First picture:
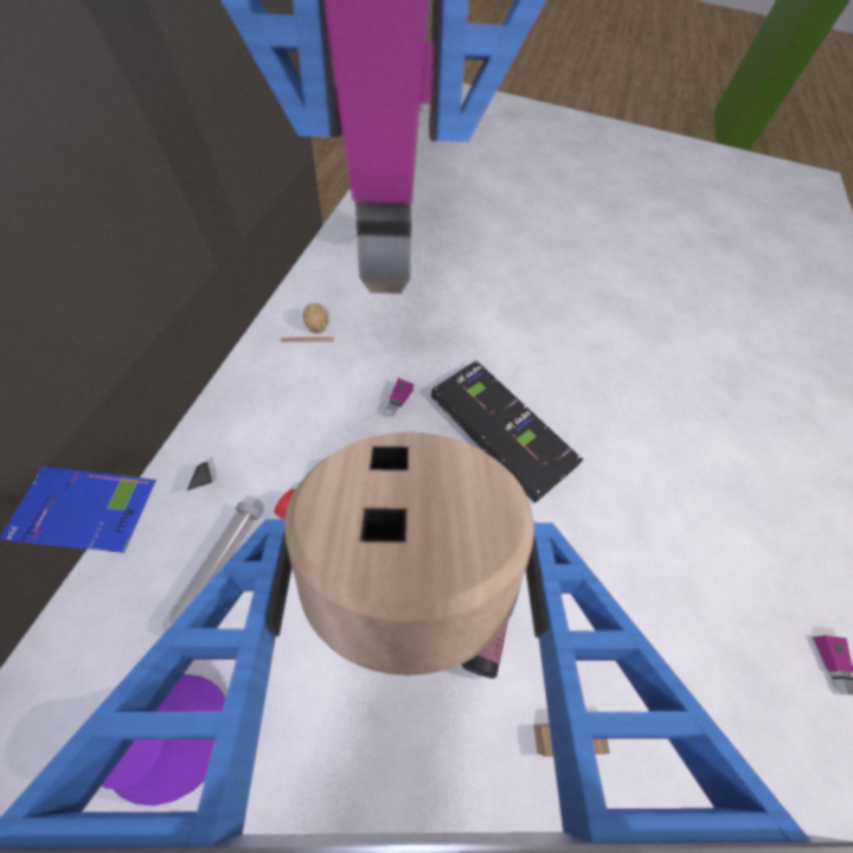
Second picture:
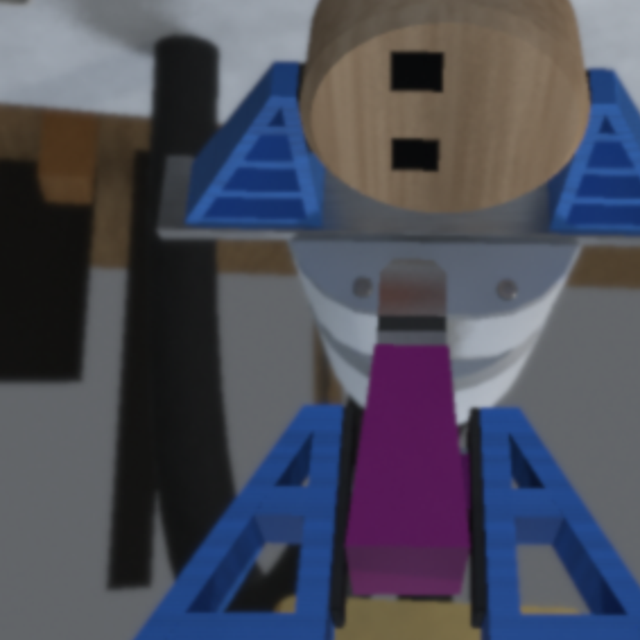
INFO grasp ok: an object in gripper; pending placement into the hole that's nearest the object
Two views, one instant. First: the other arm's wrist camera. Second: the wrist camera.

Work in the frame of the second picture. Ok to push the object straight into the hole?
Yes. It's lined up and straight, so slide it straight in.
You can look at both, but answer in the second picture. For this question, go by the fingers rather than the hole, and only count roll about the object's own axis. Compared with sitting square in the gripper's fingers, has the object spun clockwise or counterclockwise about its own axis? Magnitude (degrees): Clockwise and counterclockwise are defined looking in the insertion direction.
0°
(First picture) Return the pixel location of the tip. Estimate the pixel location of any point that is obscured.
(386, 288)
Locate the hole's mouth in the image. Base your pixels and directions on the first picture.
(389, 458)
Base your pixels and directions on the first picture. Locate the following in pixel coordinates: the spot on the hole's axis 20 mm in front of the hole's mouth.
(388, 383)
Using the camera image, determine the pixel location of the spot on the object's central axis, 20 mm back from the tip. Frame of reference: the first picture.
(384, 158)
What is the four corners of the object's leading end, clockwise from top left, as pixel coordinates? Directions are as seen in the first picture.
(372, 282), (402, 283), (401, 293), (370, 292)
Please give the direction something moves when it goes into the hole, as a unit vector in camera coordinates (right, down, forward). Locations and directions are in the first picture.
[-0.03, 0.81, 0.59]
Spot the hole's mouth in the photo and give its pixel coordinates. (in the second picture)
(416, 71)
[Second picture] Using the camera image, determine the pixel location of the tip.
(413, 271)
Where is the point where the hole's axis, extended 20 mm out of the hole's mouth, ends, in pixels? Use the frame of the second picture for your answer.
(415, 162)
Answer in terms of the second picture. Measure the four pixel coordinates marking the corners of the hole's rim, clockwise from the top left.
(389, 50), (444, 51), (442, 92), (390, 91)
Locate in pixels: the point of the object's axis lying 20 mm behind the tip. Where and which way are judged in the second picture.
(410, 406)
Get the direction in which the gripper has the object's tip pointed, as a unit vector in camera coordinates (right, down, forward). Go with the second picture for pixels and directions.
[0.00, -0.79, 0.61]
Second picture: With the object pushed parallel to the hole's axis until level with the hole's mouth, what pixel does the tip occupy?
(416, 71)
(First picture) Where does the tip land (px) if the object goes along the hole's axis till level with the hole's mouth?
(389, 458)
